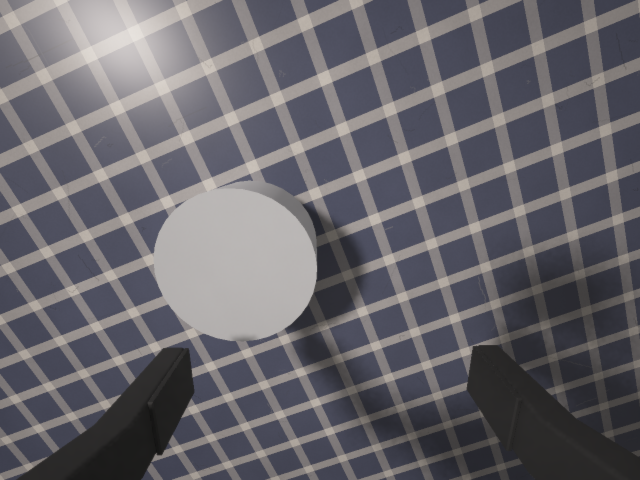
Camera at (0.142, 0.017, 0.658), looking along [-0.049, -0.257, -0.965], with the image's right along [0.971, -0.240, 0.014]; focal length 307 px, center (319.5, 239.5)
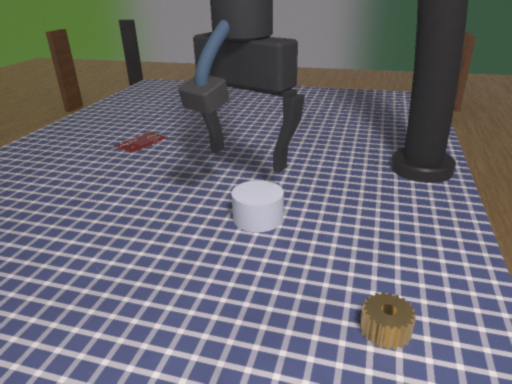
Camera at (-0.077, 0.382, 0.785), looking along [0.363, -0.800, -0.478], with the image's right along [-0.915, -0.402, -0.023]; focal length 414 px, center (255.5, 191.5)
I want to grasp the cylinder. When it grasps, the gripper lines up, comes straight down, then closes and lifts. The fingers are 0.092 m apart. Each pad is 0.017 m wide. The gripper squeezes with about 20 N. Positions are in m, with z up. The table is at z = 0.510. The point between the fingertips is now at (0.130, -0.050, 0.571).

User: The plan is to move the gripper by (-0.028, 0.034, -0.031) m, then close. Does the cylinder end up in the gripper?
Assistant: Yes
